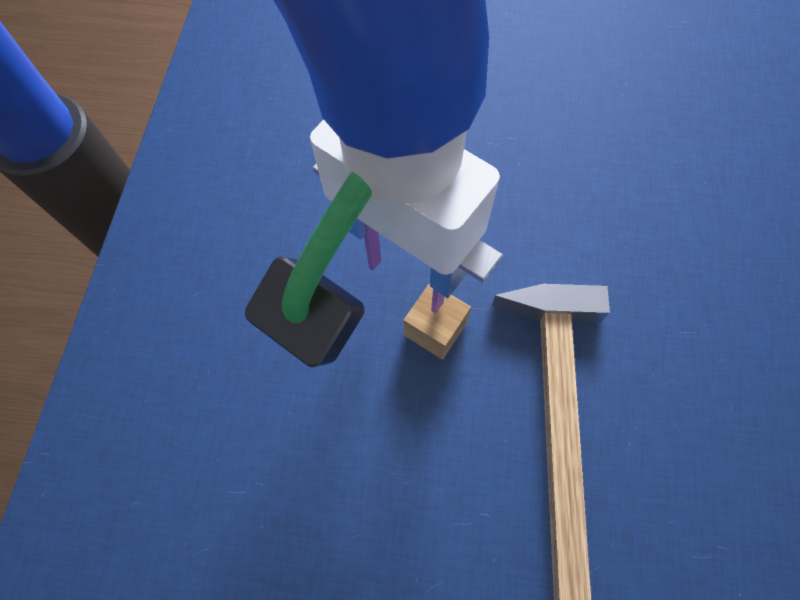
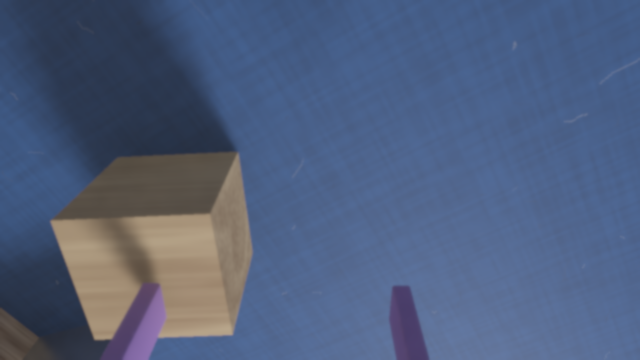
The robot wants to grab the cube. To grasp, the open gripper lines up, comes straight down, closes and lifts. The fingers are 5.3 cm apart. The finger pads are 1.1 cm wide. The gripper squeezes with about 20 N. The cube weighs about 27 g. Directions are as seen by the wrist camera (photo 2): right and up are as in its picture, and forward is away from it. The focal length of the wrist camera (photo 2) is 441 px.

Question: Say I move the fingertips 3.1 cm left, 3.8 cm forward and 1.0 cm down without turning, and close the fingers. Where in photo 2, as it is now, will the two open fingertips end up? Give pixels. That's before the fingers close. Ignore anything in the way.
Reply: (109, 299) and (273, 300)

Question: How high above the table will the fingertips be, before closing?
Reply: 0.9 cm

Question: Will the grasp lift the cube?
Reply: No.

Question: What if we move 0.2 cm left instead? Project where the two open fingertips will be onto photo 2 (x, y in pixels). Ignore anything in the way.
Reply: (155, 299) and (380, 301)

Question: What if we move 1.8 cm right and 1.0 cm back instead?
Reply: (230, 312) and (480, 314)

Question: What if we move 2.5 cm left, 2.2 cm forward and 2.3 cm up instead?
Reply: (104, 198) and (291, 199)

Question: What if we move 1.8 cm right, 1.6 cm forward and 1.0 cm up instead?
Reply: (250, 244) and (445, 246)
